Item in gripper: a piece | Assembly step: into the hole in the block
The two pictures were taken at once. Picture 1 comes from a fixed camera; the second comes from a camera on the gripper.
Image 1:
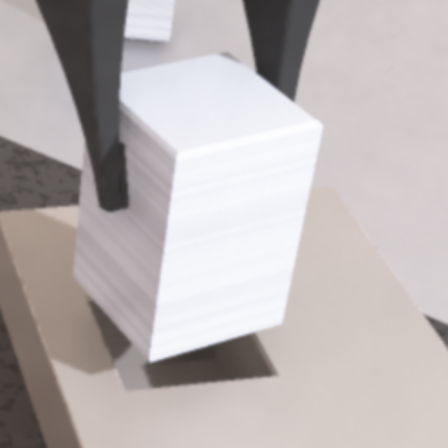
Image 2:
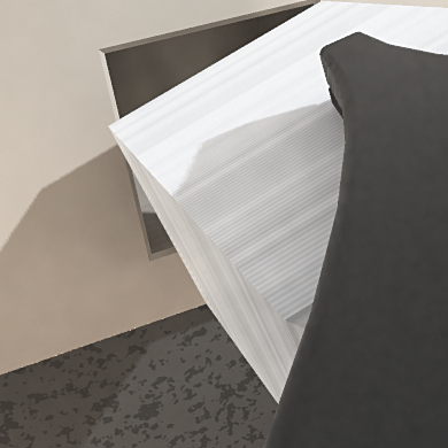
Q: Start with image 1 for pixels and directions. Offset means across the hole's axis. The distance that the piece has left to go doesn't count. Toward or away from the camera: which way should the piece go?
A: Away from the camera
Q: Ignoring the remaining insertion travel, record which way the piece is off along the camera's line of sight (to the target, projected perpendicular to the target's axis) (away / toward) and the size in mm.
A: Toward, 1.0 mm
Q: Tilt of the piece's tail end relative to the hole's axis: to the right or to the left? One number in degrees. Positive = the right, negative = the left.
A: 0
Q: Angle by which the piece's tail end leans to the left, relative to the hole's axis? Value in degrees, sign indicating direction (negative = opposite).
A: 0
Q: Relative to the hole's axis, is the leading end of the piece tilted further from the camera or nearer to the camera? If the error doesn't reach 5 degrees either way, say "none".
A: none
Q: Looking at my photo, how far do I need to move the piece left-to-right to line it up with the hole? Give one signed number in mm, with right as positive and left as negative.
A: +2.3 mm
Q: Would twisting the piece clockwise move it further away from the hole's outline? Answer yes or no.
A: No
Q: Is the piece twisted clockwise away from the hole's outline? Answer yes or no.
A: No
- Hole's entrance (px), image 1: (178, 334)
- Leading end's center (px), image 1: (175, 303)
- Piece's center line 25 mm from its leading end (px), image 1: (186, 225)
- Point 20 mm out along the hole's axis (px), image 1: (187, 275)
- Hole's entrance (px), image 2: (228, 138)
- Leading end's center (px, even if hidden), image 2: (254, 165)
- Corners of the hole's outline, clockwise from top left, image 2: (105, 54), (316, 3), (321, 201), (152, 256)
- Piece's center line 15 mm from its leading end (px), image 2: (293, 192)
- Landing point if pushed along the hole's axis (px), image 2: (230, 150)
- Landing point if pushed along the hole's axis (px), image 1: (170, 336)
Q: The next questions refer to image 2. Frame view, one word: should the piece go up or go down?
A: up
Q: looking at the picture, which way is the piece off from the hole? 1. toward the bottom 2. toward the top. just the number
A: 1
